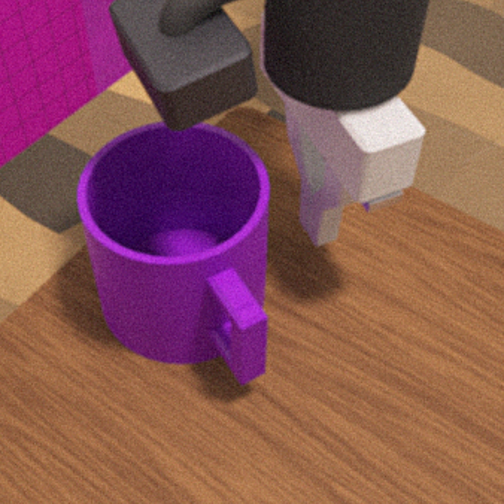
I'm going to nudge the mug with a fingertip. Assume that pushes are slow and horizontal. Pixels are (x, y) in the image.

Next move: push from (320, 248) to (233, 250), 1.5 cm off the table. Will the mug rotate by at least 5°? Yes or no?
Yes

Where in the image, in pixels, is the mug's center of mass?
(185, 261)

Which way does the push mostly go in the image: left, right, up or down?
left
